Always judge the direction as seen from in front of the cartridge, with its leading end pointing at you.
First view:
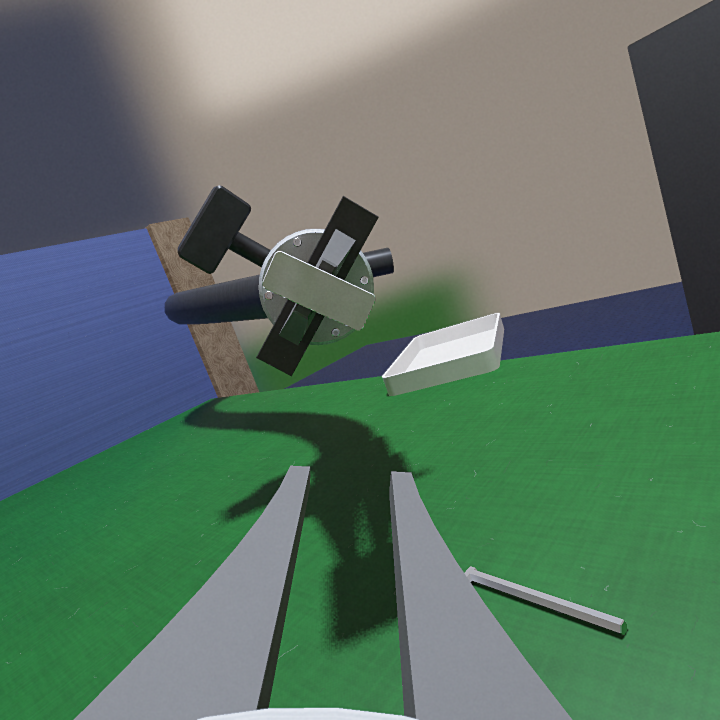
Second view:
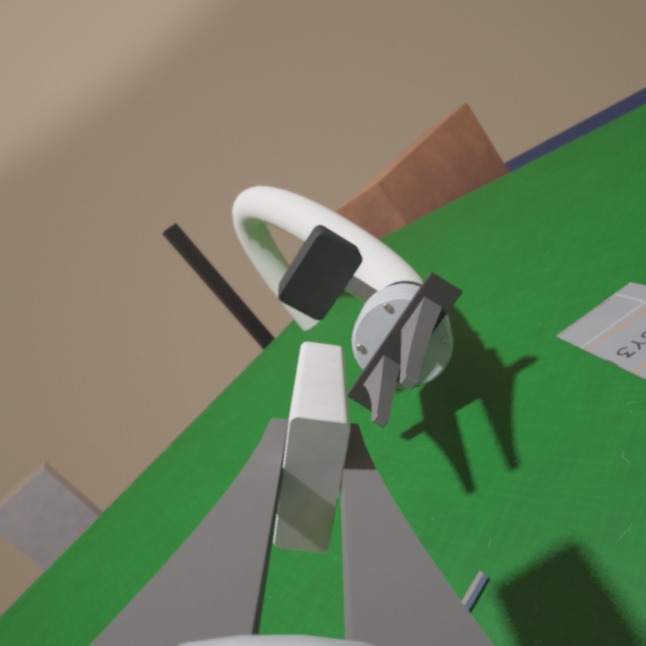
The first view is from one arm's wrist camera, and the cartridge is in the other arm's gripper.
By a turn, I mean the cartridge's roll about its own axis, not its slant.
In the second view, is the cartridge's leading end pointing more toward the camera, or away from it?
away
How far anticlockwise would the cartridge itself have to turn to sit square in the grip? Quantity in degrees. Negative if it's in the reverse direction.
-4
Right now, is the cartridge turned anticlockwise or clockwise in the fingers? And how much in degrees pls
anticlockwise, 4 deg
